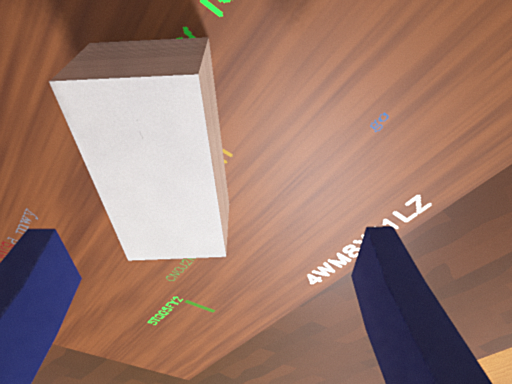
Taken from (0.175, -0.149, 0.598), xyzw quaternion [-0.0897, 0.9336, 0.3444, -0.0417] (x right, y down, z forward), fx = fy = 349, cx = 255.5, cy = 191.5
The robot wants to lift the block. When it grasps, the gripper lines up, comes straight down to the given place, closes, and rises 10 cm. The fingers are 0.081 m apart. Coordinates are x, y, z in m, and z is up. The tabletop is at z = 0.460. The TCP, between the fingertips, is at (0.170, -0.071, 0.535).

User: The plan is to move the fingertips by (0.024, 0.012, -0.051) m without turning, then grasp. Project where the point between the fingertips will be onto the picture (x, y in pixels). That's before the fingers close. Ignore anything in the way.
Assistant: (161, 167)

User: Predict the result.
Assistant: It's held firmly, and lifts cleanly.
